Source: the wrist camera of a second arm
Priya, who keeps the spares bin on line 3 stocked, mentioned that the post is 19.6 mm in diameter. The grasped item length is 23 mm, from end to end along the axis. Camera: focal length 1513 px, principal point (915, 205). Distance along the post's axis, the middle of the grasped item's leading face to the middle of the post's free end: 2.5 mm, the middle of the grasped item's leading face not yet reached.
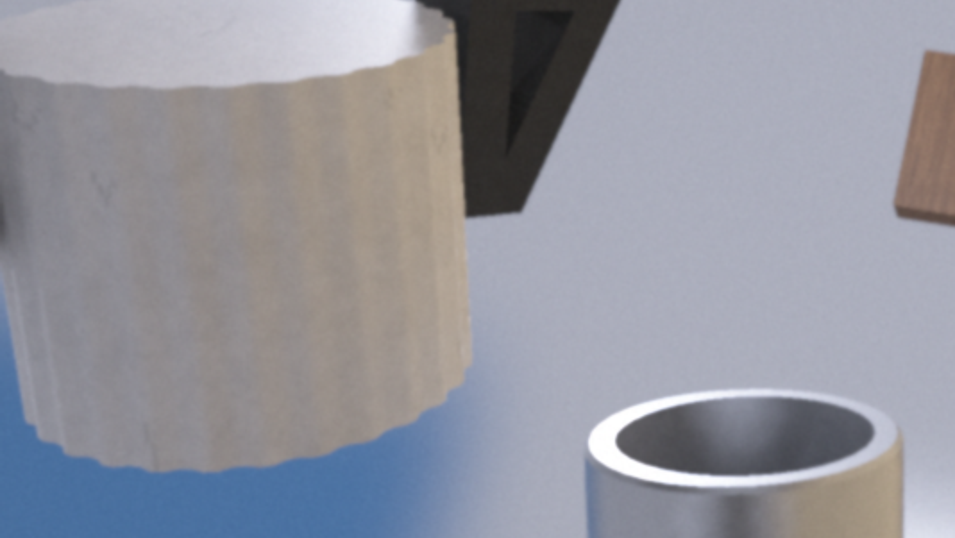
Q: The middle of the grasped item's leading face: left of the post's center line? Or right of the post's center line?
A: Left

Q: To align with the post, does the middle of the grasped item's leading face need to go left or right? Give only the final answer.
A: Right

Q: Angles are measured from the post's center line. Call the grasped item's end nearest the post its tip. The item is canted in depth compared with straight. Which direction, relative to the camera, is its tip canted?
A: Away from the camera

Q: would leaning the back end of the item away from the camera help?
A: yes

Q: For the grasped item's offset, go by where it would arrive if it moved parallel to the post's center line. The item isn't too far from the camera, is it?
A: Yes, it is.

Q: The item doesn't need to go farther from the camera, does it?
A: No, it doesn't.

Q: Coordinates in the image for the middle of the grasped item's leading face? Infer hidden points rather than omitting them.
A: (259, 370)

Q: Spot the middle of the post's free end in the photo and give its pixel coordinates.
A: (745, 433)

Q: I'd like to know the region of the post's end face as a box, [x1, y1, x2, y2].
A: [584, 388, 902, 487]

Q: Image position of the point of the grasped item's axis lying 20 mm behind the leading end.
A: (228, 72)

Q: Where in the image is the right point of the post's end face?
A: (897, 419)

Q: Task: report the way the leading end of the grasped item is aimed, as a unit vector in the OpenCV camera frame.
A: [-0.05, 0.94, 0.33]

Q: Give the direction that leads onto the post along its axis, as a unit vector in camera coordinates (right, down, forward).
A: [0.00, 0.99, 0.16]

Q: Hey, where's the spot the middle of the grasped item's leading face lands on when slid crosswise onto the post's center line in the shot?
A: (744, 394)

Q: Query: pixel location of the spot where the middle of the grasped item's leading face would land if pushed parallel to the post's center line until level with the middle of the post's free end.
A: (262, 407)
